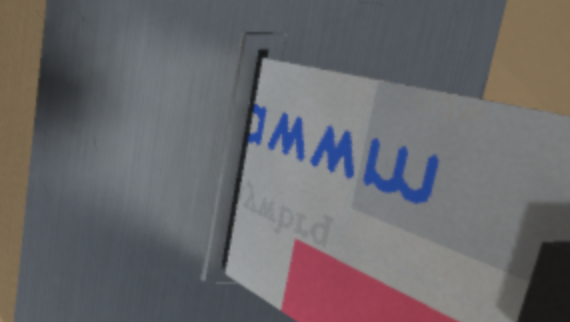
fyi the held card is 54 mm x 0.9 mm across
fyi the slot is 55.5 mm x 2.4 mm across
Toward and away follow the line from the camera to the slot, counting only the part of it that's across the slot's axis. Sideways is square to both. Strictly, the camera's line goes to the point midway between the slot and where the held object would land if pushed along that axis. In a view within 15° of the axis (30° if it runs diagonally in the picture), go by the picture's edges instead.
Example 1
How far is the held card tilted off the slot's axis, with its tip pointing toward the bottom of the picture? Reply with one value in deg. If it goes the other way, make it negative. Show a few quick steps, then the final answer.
Tip at (244, 169)
50 mm back along its center line: (431, 249)
If it were straight, that would be at (432, 248)
The difference has a component of 0.4 px toward the bottom of the picture
At about 6.0 px/mm, that's 0.4 / 6.0 = 0.1 mm
Its tail end leans asin(0.1 / 50) = 0° that way
Answer: 0
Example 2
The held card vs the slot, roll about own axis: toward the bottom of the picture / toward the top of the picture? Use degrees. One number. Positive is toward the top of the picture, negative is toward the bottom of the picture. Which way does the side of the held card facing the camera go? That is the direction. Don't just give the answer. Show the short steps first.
Across its tip, its midline runs from (227, 268) to (263, 64)
Matched to the slot, that would run from (227, 268) to (263, 64)
So it's rolled about 0°
Answer: 0
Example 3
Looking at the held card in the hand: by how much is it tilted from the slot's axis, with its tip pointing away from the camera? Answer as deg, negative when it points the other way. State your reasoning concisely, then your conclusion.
Tip at (244, 169)
50 mm back along its center line: (431, 249)
If it were straight, that would be at (432, 248)
The difference has a component of 0.1 px further from the camera
At about 5.42 px/mm, that's 0.1 / 5.42 = 0.0 mm
Its tail end leans asin(0.0 / 50) = 0° that way
Answer: 0
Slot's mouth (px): (244, 163)
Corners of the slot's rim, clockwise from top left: (258, 49), (269, 49), (230, 269), (220, 269)
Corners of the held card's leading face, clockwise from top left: (261, 64), (265, 64), (229, 268), (225, 268)
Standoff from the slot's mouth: 1.8 mm
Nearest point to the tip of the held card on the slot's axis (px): (248, 165)
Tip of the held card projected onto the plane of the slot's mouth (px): (240, 167)
